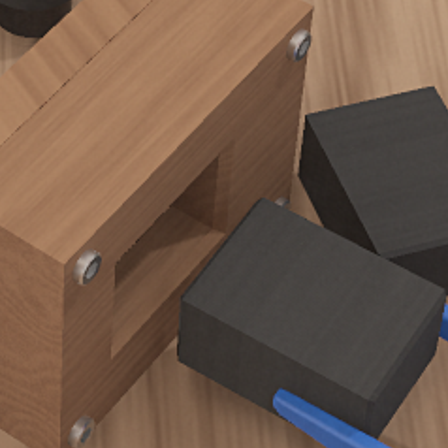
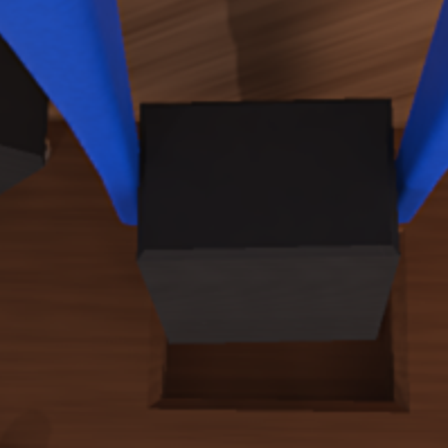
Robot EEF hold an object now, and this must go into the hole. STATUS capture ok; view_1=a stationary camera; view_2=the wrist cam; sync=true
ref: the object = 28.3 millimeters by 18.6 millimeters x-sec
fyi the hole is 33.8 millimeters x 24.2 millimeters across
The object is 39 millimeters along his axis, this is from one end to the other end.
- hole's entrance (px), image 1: (173, 247)
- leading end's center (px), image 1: (216, 276)
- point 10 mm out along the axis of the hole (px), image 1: (218, 274)
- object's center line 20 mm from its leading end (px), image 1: (311, 326)
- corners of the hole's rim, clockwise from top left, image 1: (228, 149), (220, 233), (117, 346), (121, 263)
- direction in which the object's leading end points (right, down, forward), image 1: [-0.82, -0.39, 0.41]
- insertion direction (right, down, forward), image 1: [-0.79, -0.42, 0.44]
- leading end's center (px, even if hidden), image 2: (271, 278)
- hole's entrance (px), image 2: (279, 316)
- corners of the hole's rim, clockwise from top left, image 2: (166, 235), (392, 240), (396, 399), (160, 395)
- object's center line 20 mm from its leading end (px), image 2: (269, 232)
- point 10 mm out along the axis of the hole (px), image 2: (282, 297)
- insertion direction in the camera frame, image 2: [-0.04, 0.31, 0.95]
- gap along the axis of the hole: 8.9 mm
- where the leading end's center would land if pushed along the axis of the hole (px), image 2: (269, 295)
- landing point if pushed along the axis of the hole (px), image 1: (177, 253)
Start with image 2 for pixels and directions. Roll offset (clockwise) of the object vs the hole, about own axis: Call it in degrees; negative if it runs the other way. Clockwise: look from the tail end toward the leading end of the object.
-2
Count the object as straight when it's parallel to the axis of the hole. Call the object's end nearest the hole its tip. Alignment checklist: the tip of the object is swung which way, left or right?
right
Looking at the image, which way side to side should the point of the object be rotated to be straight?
Left
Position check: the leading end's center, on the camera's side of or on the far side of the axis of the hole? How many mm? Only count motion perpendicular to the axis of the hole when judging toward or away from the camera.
2.8 mm to the far side
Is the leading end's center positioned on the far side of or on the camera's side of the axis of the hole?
far side
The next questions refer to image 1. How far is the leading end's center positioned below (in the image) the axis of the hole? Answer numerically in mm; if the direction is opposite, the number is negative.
0.5
